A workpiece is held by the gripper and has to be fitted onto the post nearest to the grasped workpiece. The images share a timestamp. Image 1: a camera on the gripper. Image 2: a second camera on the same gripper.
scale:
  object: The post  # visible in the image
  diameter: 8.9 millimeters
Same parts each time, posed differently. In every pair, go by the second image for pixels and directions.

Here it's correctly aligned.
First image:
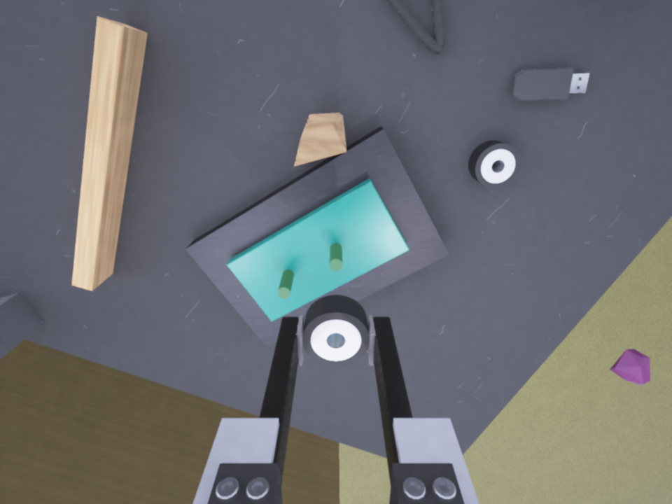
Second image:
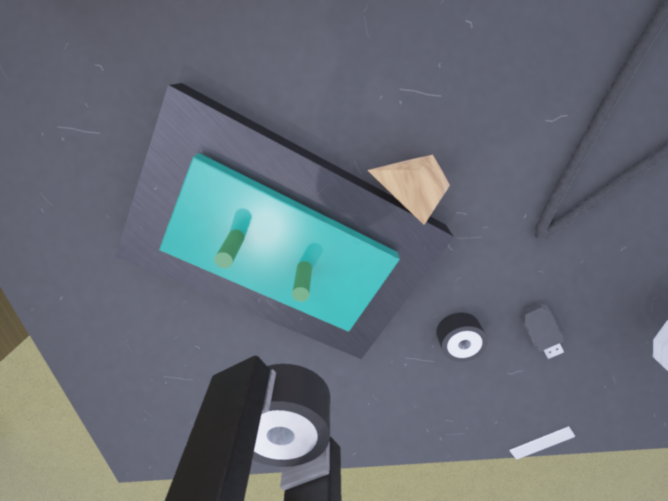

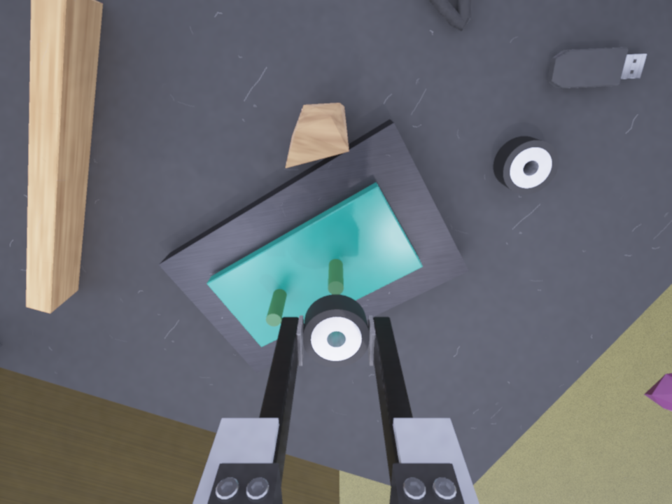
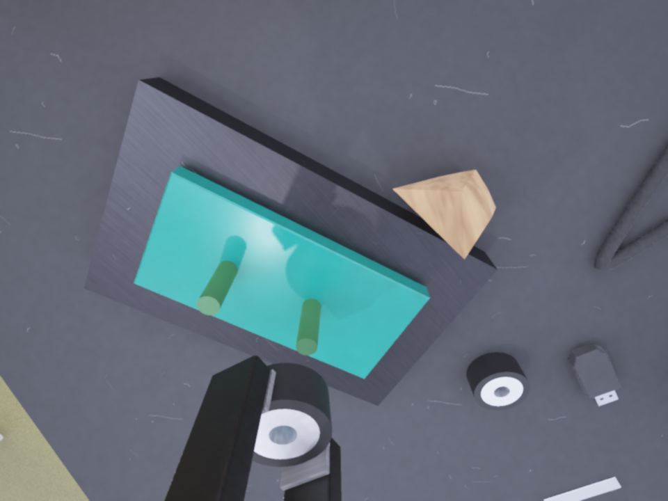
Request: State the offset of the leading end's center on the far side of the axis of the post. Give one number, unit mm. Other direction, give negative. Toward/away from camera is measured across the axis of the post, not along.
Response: 4.3
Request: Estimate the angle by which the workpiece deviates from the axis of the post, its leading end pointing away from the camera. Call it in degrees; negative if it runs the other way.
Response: 2
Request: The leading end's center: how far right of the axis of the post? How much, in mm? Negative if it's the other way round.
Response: -5.6

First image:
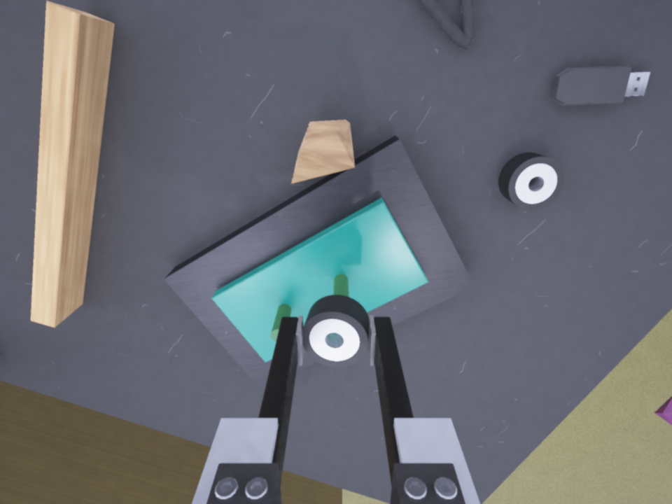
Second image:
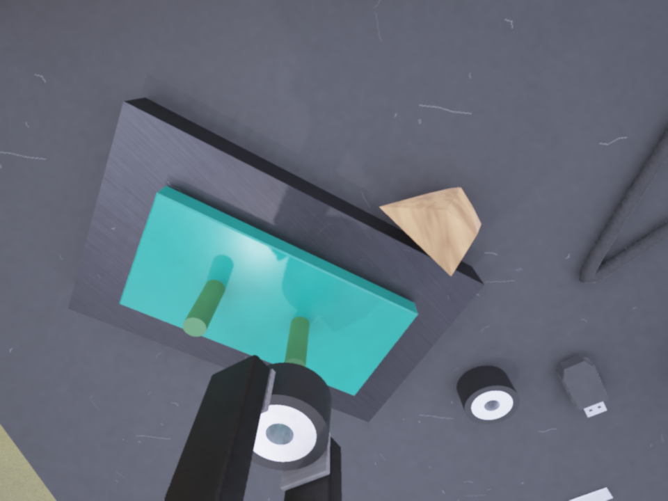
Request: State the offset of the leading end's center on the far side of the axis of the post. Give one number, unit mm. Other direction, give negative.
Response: -1.1
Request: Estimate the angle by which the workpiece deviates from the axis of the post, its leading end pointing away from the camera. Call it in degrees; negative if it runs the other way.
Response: 6
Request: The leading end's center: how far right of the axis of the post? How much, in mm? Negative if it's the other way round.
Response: -0.9
